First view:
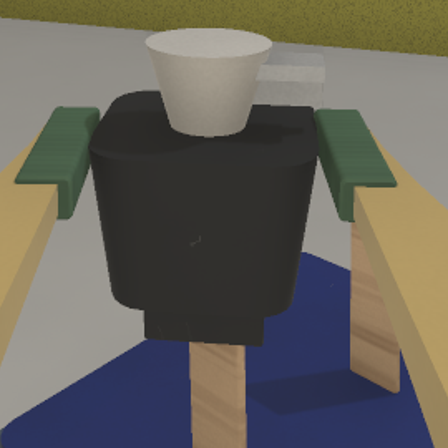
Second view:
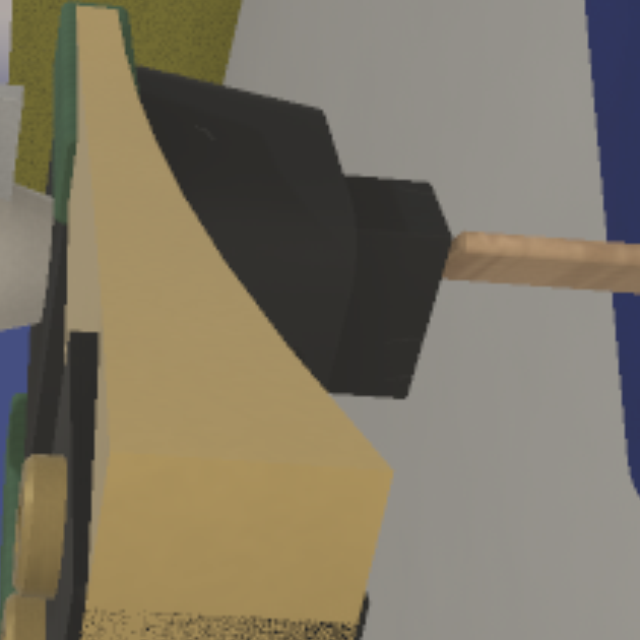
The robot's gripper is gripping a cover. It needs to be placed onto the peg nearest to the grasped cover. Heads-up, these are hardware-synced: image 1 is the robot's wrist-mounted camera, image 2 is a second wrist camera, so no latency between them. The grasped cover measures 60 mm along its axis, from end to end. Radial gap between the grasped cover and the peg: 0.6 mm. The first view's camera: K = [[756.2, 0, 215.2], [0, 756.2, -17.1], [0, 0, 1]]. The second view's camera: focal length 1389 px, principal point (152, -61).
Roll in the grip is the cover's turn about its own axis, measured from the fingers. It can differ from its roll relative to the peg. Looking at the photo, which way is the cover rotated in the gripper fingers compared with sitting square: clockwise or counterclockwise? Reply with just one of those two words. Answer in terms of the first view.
clockwise

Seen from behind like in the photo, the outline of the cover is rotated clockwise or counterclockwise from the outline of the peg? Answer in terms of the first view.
counterclockwise

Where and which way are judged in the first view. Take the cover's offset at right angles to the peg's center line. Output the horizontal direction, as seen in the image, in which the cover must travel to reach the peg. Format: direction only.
right

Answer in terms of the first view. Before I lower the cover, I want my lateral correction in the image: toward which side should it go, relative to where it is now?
The right.

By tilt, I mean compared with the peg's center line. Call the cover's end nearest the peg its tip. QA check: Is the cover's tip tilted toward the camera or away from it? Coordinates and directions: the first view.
The tip is tilted 2° away from the camera.

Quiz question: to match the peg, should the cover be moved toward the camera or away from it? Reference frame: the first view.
Away from it

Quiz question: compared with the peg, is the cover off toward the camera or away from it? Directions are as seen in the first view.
Toward it

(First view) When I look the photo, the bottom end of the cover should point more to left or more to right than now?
right
